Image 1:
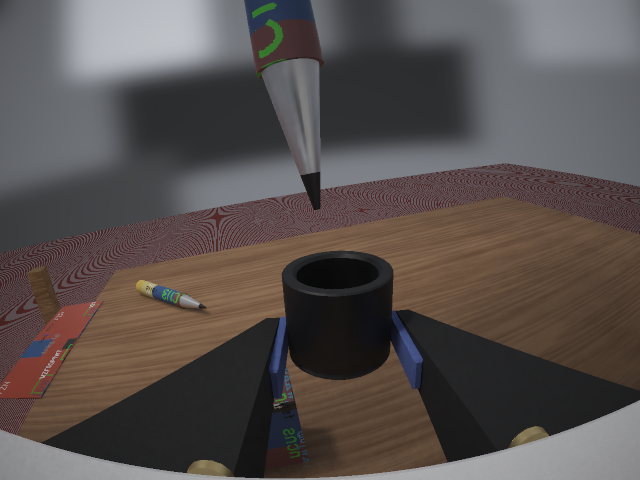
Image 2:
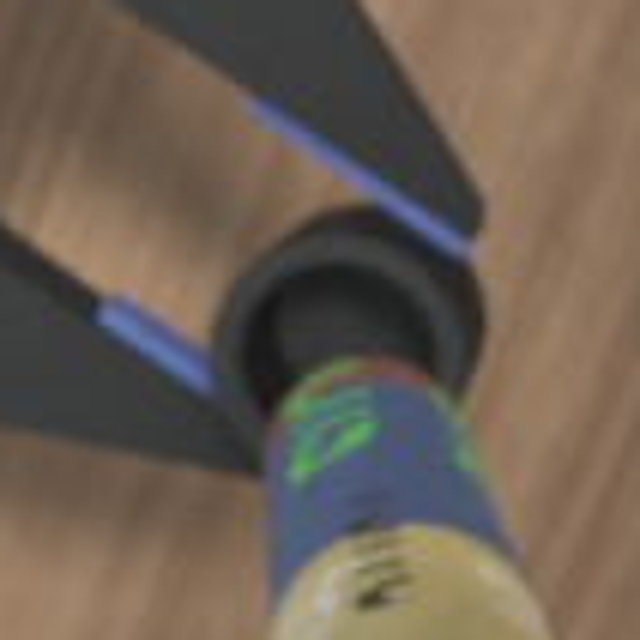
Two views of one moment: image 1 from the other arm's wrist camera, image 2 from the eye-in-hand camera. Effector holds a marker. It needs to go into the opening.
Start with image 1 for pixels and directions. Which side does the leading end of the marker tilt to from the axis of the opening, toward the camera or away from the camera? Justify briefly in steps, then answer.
If it were straight, the marker would be seen about 77° from end-on
It's seen about 85° from end-on
Its back end leans 85 - 77 = 8° away from the camera, so its leading end points toward the camera
Answer: Toward

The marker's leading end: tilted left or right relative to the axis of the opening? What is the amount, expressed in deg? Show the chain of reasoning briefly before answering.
Leading end at [317, 209]
50 mm back along its center line: [281, 22]
If it were straight, that would be at [307, 8]
The difference has a component of 28.3 px left
At about 4.01 px/mm, that's 28.3 / 4.01 = 7.1 mm
Its back end leans asin(7.1 / 50) = 8° that way, so its leading end points right
Answer: Right, 8°
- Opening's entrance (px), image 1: [337, 269]
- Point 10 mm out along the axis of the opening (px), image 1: [336, 232]
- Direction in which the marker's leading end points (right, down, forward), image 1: [0.19, 0.97, 0.15]
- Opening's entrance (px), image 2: [335, 363]
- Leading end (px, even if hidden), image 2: [350, 374]
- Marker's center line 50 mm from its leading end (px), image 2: [374, 495]
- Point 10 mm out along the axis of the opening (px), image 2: [320, 383]
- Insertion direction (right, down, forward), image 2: [0.16, -0.15, 0.98]
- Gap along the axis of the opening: 15.6 mm
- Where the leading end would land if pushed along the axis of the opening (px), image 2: [373, 343]
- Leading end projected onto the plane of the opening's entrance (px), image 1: [320, 267]
